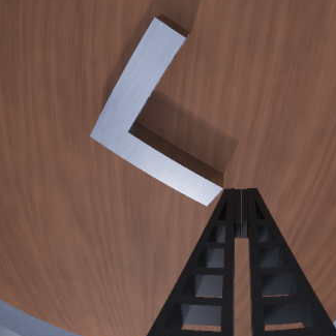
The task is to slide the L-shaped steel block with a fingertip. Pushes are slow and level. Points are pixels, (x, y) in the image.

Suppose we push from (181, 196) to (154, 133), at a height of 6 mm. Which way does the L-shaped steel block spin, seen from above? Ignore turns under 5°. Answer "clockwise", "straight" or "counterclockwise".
counterclockwise
